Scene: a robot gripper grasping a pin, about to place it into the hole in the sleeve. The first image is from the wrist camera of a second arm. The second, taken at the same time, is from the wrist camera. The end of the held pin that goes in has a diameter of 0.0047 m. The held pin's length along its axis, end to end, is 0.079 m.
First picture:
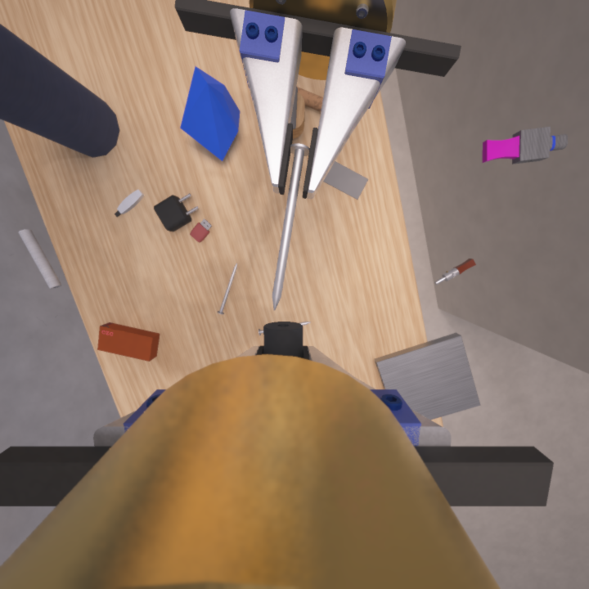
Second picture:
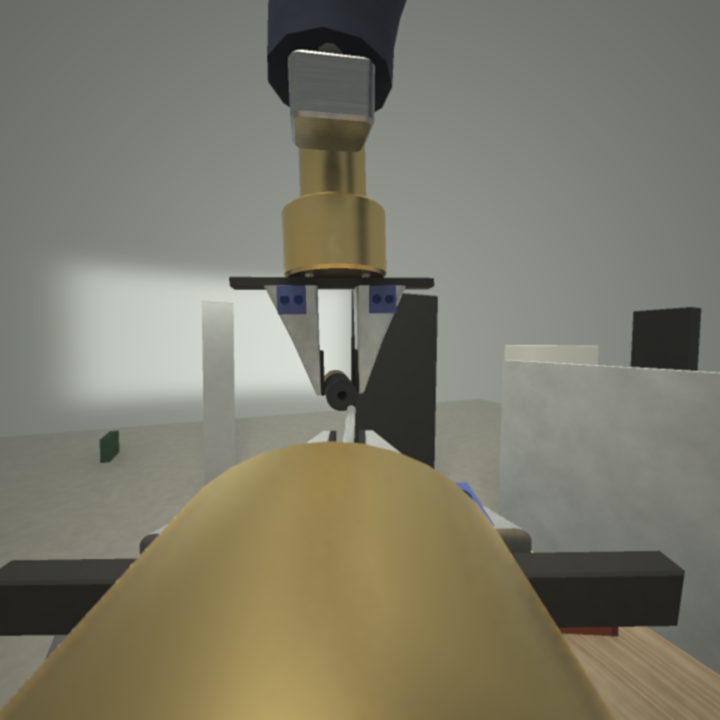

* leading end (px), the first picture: (274, 310)
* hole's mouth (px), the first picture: (283, 325)
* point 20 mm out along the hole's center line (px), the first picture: (283, 284)
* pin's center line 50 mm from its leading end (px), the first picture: (290, 209)
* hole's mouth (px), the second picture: (342, 395)
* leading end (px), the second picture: (351, 406)
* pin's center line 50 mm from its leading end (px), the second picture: (348, 438)
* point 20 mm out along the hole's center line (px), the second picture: (346, 403)
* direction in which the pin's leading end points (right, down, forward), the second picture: [0.00, -0.14, 0.99]
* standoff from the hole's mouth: 6 mm
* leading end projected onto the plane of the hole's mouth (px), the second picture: (350, 403)
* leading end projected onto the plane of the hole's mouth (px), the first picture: (274, 323)
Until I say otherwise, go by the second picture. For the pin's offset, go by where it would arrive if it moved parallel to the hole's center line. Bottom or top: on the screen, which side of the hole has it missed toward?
bottom
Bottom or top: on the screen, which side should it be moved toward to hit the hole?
top
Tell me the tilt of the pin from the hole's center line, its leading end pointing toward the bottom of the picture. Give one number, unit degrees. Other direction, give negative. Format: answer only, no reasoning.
-2
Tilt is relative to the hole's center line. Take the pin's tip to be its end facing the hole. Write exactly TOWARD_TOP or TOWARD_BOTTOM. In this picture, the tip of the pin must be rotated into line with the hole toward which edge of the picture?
TOWARD_BOTTOM
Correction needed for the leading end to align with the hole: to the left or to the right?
left
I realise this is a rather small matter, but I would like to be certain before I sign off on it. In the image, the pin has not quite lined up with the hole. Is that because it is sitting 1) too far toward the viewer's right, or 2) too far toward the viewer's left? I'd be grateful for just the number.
1
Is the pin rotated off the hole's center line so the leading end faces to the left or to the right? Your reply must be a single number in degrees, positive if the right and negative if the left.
9
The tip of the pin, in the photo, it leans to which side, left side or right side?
right
